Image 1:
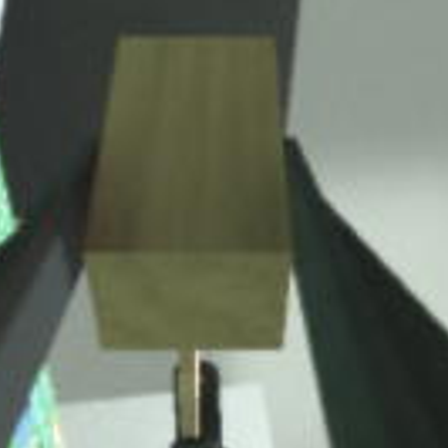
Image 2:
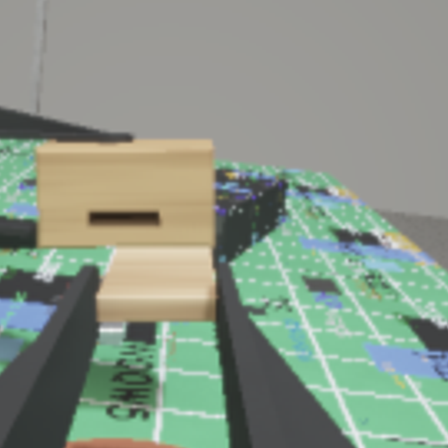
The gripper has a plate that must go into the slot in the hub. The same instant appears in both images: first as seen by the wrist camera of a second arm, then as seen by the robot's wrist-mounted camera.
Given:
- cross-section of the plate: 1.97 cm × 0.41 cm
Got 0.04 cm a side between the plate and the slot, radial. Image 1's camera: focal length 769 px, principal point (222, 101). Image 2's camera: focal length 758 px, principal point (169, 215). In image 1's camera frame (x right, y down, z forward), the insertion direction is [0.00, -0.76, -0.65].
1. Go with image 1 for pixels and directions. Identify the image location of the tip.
(187, 336)
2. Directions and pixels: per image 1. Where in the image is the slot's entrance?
(164, 233)
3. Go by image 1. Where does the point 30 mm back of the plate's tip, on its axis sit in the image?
(190, 399)
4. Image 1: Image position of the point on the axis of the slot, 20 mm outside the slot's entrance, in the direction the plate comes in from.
(169, 297)
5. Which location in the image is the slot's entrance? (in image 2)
(123, 219)
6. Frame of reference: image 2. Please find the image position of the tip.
(163, 256)
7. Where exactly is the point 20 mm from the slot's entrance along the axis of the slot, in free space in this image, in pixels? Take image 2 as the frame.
(117, 233)
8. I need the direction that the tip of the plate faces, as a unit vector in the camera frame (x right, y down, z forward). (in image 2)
[0.02, -0.19, 0.98]
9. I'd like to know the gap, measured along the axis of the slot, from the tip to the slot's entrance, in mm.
54 mm
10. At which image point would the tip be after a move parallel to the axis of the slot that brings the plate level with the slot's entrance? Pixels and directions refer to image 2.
(168, 211)
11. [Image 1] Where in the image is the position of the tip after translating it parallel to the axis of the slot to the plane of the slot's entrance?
(179, 182)
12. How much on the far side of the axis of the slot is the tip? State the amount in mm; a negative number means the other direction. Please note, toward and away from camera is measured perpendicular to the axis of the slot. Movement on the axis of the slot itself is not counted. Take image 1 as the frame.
+12
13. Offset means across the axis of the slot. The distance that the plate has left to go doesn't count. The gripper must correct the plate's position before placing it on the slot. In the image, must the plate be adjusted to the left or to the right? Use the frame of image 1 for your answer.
To the left
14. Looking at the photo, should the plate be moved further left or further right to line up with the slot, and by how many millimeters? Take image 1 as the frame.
Further left, 4 mm
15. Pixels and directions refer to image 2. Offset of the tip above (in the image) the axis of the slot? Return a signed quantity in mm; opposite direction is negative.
+2
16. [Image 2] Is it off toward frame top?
Yes
